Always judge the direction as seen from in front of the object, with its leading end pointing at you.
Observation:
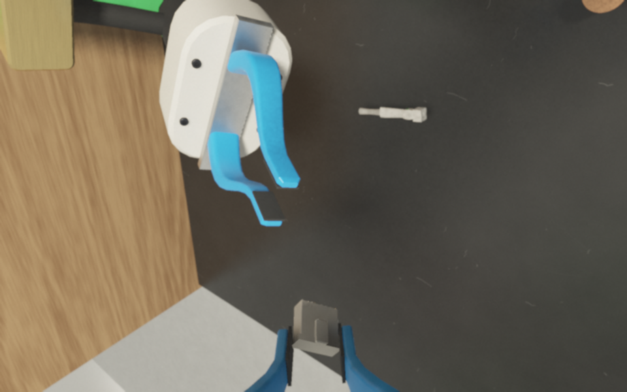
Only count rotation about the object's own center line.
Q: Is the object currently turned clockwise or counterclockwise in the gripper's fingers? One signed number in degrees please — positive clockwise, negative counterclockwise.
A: -30
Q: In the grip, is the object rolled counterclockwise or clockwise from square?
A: counterclockwise
